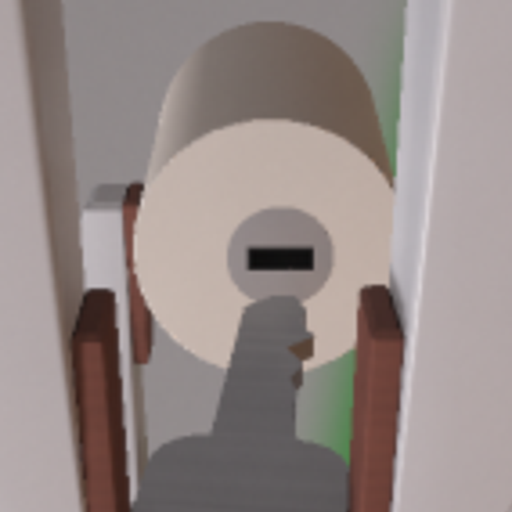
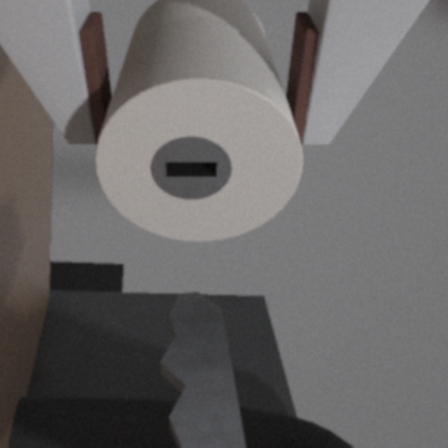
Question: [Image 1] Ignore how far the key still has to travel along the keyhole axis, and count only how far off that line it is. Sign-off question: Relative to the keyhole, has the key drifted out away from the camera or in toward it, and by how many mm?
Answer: In toward the camera, 4.3 mm
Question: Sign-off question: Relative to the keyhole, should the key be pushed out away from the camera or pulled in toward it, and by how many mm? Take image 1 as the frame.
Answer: Out away from the camera, 4.3 mm
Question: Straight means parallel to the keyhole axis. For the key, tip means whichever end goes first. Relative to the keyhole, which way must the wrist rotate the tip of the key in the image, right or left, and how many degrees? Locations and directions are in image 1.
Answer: Left, 6 degrees
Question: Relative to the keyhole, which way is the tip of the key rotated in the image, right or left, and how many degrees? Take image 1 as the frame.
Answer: Right, 6 degrees
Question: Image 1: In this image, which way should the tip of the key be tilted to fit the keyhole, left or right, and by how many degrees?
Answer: Left, 6 degrees
